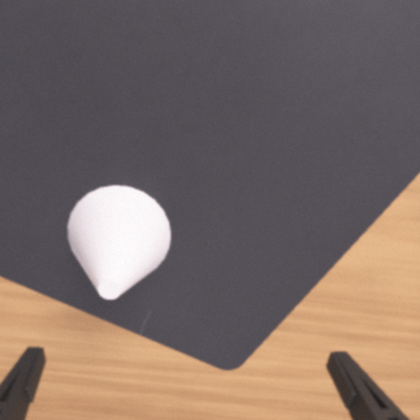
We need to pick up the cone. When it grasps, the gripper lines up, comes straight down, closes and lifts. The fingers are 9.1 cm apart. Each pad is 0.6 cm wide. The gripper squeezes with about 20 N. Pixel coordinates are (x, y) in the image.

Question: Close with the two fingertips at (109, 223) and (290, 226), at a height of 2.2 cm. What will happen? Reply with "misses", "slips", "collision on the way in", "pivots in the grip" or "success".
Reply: collision on the way in
